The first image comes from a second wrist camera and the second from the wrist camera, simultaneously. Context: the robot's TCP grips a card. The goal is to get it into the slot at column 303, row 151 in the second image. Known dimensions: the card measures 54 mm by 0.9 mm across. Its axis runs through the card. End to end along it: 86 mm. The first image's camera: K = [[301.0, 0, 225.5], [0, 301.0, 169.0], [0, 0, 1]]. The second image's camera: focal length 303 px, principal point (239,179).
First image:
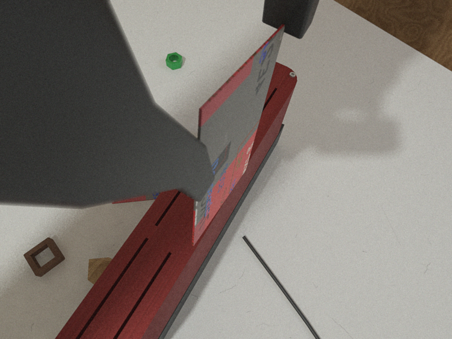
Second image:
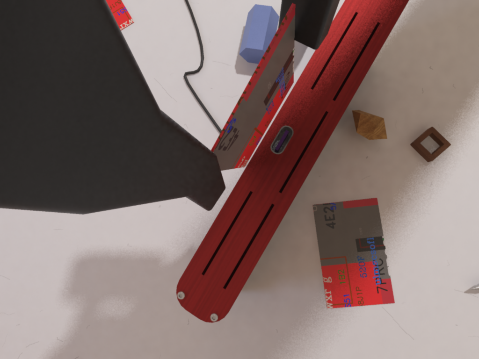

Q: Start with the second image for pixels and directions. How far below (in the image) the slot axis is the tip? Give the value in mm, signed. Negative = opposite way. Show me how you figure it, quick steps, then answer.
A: Tip at (268,125), slot at (303,151)
Gap along the axis ≈ 6.8 mm
Pushed straight in, it lands at (268,128)
Its miss has a component of 23.8 px toward the top of the picture
Scale that way ≈ 1.68 px/mm
Offset = 23.8 / 1.68 = 14.2 mm
So: -14.2

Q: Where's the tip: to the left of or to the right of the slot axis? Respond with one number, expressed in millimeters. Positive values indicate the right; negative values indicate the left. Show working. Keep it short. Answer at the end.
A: Tip at (268,125), slot at (303,151)
Gap along the axis ≈ 6.8 mm
Pushed straight in, it lands at (268,128)
Its miss has a component of 35.3 px to the left
Scale that way ≈ 1.74 px/mm
Offset = 35.3 / 1.74 = 20.3 mm
So: -20.3

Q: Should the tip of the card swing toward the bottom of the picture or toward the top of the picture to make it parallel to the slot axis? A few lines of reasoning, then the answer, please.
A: Tip at (268,125)
50 mm back along its center line: (258,111)
If it were straight, that would be at (267,88)
The difference has a component of 22.0 px toward the bottom of the picture
At about 2.39 px/mm, that's 22.0 / 2.39 = 9.2 mm
Its upper end leans asin(9.2 / 50) = 11° that way, so its tip points toward the top of the picture
So: down

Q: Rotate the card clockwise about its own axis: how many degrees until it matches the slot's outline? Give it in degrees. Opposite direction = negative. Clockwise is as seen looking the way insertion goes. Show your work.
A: Across its tip, its midline runs from (245,164) to (291,84)
Matched to the slot, that would run from (246,164) to (291,84)
So it's rolled about 1° clockwise
So: -1

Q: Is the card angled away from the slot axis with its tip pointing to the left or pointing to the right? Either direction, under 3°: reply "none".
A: right

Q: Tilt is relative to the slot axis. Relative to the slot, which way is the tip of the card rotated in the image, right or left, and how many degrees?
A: Right, 4 degrees

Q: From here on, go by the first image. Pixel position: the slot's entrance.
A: (184,184)

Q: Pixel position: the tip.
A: (221,204)

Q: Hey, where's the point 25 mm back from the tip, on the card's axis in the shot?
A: (226,176)

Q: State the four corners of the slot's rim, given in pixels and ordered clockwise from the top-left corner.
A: (208,148), (210,149), (158,225), (155,223)

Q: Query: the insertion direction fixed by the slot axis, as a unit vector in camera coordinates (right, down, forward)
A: [-0.04, 0.43, 0.90]

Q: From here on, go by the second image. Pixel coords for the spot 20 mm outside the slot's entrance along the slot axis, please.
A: (308,143)

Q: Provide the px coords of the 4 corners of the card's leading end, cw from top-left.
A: (290,84), (292,84), (246,164), (244,164)

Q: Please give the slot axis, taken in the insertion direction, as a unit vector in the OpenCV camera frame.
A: [0.10, 0.12, 0.99]

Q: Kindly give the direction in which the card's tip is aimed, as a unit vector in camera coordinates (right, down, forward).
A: [0.17, -0.06, 0.98]

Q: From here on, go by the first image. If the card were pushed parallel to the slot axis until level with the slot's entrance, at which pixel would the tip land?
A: (221,208)
